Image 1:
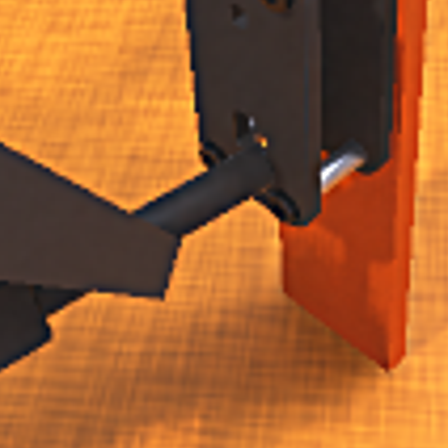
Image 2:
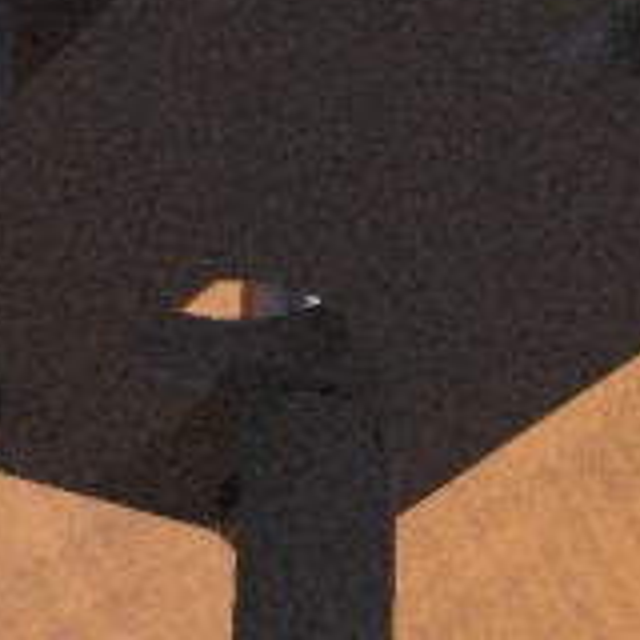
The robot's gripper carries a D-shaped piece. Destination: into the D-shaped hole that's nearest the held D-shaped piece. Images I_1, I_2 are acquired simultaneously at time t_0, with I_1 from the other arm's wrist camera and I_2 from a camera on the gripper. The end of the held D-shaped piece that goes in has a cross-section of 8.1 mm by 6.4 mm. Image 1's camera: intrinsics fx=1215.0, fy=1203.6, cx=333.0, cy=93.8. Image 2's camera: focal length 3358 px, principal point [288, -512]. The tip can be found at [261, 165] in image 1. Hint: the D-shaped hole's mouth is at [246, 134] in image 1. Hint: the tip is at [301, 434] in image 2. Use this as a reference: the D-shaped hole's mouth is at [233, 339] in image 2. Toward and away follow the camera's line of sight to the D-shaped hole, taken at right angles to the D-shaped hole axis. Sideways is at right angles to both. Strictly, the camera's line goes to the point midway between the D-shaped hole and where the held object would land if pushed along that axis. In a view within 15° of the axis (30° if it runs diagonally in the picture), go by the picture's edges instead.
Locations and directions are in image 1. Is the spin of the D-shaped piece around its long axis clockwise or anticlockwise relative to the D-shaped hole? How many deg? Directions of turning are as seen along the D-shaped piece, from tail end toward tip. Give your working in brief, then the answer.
Across its tip, its midline runs from [254, 147] to [268, 183]
Matched to the D-shaped hole, that would run from [261, 150] to [261, 180]
So it's rolled about 31° anticlockwise
Answer: Anticlockwise, 31°

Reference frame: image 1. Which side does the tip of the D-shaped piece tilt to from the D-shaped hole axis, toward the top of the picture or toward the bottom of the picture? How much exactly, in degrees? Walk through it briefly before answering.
Tip at [261, 165]
50 mm back along its center line: [8, 310]
If it were straight, that would be at [24, 335]
The difference has a component of 30.3 px toward the top of the picture
At about 6.57 px/mm, that's 30.3 / 6.57 = 4.6 mm
Its tail end leans asin(4.6 / 50) = 5° that way, so its tip points toward the bottom of the picture
Answer: Down, 5°

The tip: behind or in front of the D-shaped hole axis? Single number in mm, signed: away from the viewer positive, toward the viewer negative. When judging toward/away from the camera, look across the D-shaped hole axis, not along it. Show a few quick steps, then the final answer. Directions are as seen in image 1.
Image 1: tip at [261, 165], D-shaped hole at [246, 134]
Image 2: tip at [301, 434], D-shaped hole at [233, 339]
Let g be the gap along the axis, d the offset away from image 1's camera, and s the offset downward in image 1
s ≈ 6.1 mm
In image 1 it looks 1.0 mm out along the axis: 0.88 g + 0.47 d - 0.01 s = 1.0
In image 2 it looks 2.9 mm across the axis (right is positive): -0.92 d + 0.39 s = 2.9
Solving: g = 1.5 mm, d = -0.6 mm
Answer: -0.6

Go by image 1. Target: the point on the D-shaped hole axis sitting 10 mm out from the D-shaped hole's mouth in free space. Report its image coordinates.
[203, 163]

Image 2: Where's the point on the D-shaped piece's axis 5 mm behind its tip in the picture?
[296, 544]

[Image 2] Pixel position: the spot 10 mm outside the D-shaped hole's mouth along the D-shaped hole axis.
[226, 576]

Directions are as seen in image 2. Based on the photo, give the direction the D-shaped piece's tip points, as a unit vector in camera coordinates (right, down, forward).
[0.04, -0.69, 0.72]

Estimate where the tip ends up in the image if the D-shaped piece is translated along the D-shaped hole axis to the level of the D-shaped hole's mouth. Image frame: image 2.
[301, 401]

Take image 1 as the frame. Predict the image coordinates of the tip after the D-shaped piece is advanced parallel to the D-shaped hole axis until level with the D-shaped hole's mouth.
[267, 161]

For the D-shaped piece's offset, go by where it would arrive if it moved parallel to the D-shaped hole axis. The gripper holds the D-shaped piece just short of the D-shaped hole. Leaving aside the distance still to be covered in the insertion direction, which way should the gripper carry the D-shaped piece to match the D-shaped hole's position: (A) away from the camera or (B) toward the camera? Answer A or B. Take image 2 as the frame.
B

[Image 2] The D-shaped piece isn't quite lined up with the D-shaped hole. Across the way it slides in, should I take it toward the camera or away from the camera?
toward
